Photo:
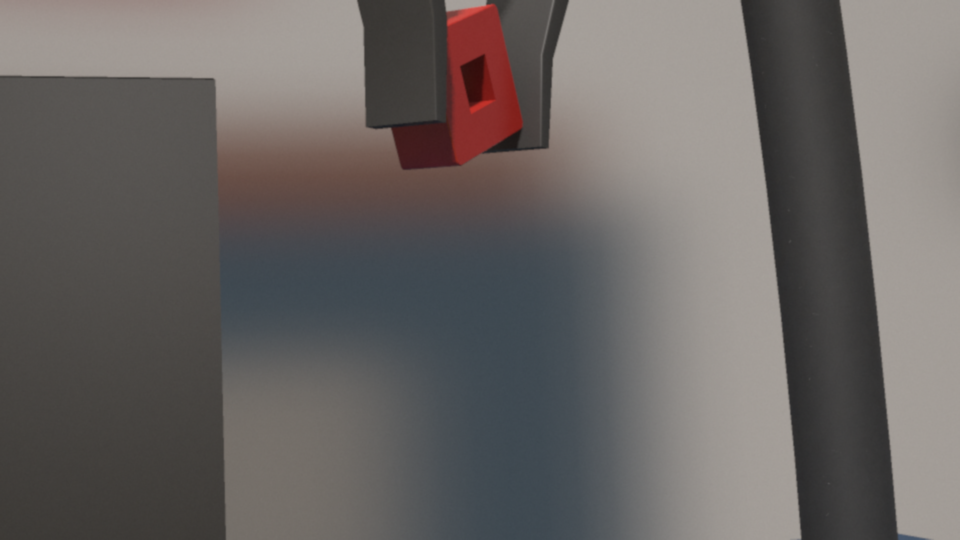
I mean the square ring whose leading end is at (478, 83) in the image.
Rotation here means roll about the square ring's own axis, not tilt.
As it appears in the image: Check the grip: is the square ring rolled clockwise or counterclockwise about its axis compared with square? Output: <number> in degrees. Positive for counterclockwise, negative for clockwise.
25
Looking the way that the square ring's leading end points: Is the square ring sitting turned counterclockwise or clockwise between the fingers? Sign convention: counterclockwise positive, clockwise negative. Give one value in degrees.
-25
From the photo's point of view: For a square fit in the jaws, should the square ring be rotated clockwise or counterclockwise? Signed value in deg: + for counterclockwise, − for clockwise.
-25
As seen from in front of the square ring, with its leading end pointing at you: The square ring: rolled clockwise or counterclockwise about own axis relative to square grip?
Counterclockwise
